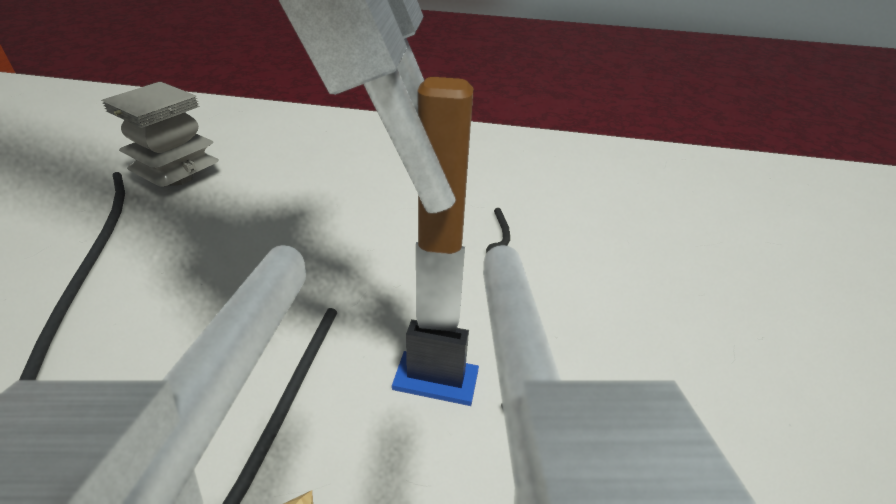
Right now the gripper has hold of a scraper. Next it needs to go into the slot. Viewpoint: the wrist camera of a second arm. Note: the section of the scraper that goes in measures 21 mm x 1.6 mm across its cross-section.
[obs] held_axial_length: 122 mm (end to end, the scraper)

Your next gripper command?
Twist the scraper 6 degrees clockwise, as seen from its back end. Shift the scraper 1.1 mm toward the camera. Then guide it straight in.
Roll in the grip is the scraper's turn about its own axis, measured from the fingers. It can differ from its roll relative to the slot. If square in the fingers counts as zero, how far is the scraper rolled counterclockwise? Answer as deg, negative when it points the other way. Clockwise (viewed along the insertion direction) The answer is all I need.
0
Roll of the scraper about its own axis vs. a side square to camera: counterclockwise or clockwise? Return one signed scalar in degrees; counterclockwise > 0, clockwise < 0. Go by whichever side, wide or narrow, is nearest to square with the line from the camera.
-5
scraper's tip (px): [437, 329]
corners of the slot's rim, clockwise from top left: [415, 324], [461, 333], [460, 339], [413, 330]
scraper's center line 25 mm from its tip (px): [438, 292]
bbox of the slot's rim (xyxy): [413, 324, 461, 339]
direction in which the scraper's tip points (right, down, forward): [-0.04, 0.77, 0.63]
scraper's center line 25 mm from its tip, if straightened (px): [438, 292]
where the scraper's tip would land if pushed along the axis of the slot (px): [437, 330]
